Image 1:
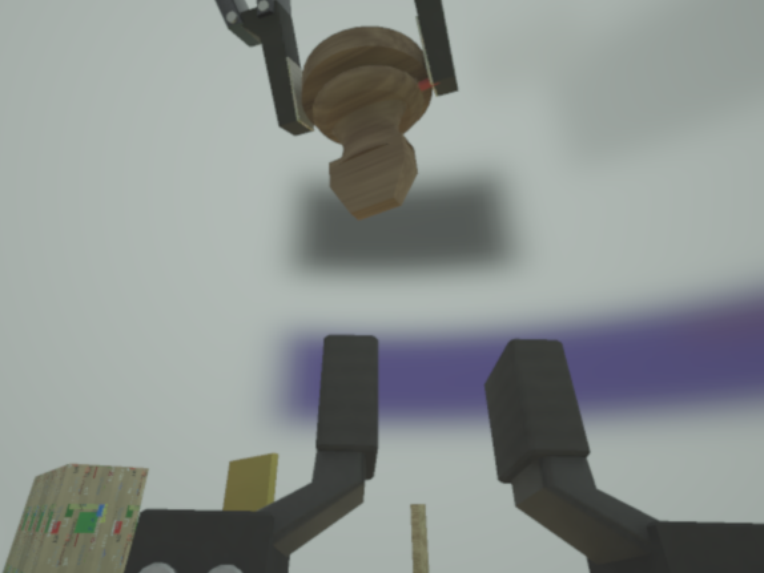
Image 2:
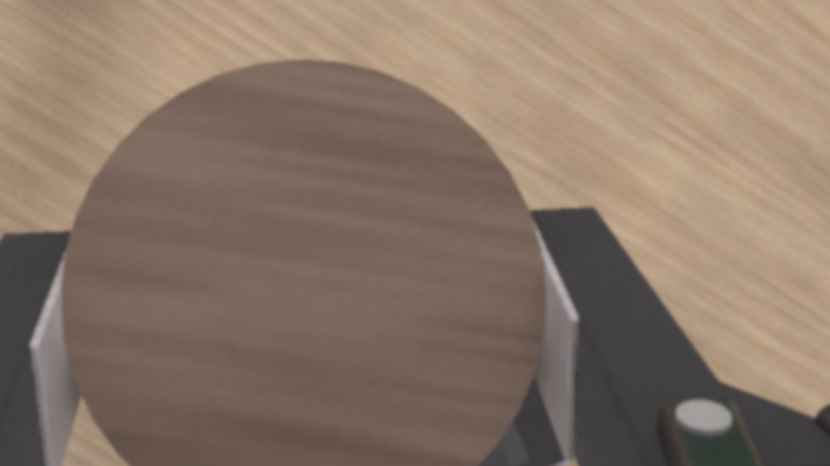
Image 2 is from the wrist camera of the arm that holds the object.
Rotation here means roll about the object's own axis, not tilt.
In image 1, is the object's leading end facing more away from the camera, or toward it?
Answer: toward
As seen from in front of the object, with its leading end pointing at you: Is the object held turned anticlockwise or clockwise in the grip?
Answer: anticlockwise
